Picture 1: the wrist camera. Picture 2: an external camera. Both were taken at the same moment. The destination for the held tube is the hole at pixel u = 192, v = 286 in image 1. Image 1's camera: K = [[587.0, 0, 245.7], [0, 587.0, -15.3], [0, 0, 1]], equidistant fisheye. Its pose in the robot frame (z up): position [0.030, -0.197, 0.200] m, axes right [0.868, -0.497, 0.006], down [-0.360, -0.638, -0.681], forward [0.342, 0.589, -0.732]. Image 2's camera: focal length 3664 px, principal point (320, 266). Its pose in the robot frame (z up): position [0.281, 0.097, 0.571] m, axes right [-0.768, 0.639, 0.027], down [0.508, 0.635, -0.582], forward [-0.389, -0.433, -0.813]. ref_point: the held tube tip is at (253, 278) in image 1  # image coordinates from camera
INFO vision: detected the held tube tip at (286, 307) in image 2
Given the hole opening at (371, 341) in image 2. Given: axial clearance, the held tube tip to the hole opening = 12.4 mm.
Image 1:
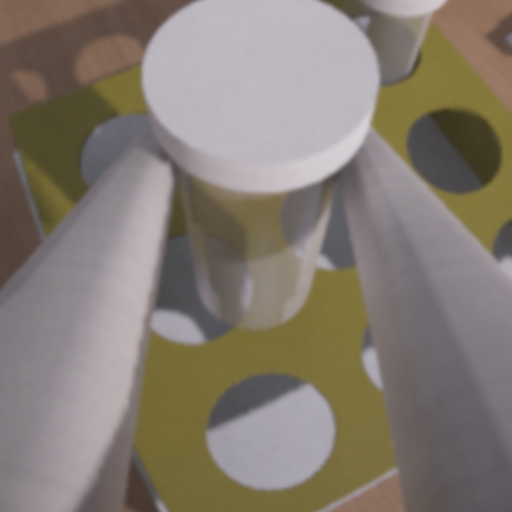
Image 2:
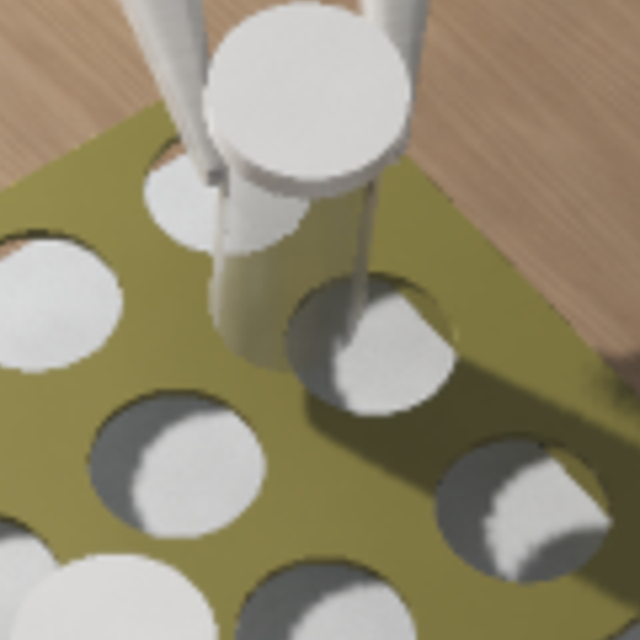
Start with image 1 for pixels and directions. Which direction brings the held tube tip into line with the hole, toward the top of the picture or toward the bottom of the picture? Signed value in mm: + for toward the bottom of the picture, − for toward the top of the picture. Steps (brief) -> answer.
Tip at (253, 278), hole at (192, 286)
Gap along the axis ≈ 12.4 mm
Pushed straight in, it lands at (252, 290)
Its miss has a component of 3.4 px toward the bottom of the picture
Scale that way ≈ 3.82 px/mm
Offset = 3.4 / 3.82 = 0.9 mm
=> -0.9
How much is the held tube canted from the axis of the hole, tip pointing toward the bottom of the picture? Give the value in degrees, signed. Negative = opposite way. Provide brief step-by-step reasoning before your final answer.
Tip at (253, 278)
50 mm back along its center line: (257, 158)
If it were straight, that would be at (259, 197)
The difference has a component of 40.3 px toward the top of the picture
At about 5.86 px/mm, that's 40.3 / 5.86 = 6.9 mm
Its top leans asin(6.9 / 50) = 8° that way, so its tip points toward the bottom of the picture
=> 8
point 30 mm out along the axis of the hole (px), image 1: (181, 252)
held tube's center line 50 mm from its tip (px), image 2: (301, 160)
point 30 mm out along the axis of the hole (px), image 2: (378, 238)
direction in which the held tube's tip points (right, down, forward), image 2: [-0.05, 0.47, 0.88]
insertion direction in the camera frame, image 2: [-0.03, 0.58, 0.81]
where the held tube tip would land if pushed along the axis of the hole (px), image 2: (285, 348)
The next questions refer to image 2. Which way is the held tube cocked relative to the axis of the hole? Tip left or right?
left
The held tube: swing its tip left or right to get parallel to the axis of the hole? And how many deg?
right, 2°
